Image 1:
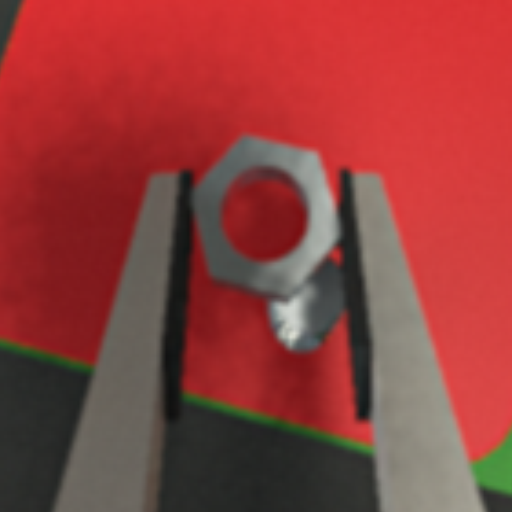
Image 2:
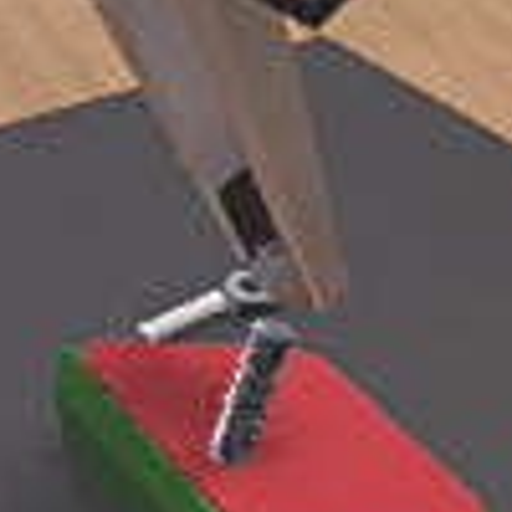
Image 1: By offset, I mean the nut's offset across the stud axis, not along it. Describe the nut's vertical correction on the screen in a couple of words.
Move it down

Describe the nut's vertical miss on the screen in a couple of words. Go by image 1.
Too far up

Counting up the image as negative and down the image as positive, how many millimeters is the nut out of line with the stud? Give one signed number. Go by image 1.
-6.6 mm

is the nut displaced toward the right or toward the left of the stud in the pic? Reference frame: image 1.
toward the left

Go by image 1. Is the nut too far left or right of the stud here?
left

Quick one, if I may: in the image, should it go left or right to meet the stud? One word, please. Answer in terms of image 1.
right
